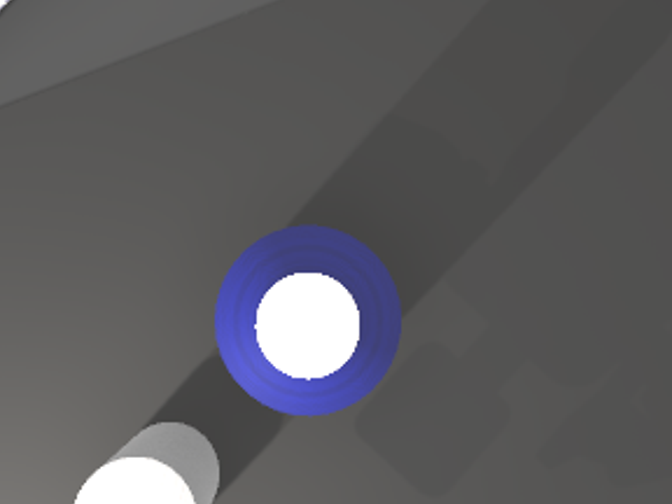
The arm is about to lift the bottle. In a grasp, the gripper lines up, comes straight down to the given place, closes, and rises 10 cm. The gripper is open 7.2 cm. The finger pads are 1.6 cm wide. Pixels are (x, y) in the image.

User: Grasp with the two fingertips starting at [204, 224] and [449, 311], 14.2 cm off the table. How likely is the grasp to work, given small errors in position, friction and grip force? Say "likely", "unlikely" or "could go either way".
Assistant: could go either way
